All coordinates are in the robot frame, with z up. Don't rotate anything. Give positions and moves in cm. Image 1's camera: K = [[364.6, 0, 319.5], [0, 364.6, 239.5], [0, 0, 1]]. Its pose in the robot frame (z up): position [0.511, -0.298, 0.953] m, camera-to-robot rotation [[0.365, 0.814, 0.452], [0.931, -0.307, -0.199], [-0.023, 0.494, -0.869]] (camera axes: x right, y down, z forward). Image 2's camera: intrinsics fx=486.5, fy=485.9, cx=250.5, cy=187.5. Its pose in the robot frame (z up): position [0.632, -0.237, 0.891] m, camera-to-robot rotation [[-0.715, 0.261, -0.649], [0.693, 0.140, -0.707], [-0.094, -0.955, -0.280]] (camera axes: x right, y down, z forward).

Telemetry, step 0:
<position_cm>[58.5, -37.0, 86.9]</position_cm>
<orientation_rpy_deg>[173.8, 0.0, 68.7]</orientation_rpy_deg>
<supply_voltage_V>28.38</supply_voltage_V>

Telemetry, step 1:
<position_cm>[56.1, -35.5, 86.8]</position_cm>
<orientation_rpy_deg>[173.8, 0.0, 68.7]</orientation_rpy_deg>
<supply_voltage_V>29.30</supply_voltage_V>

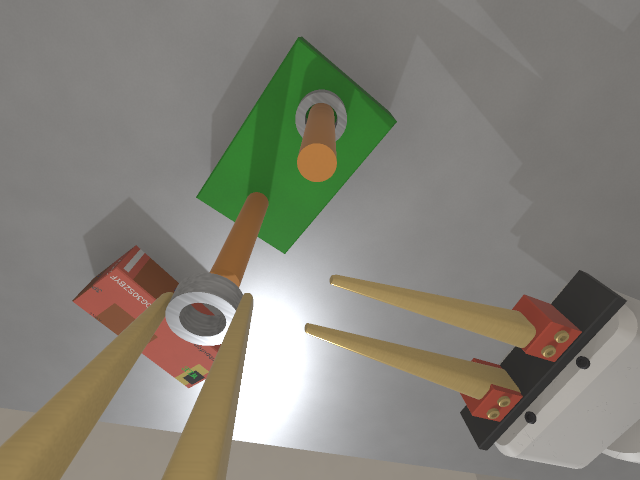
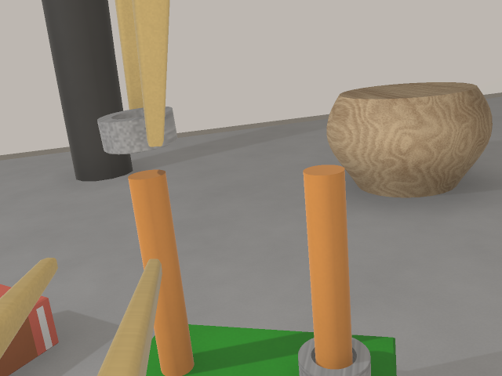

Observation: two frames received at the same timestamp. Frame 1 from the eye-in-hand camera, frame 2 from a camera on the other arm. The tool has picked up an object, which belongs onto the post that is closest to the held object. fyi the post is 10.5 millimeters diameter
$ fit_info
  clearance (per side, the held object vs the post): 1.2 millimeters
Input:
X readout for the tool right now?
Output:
56.1
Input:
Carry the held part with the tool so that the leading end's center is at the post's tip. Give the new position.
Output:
[56.2, -35.3, 86.0]
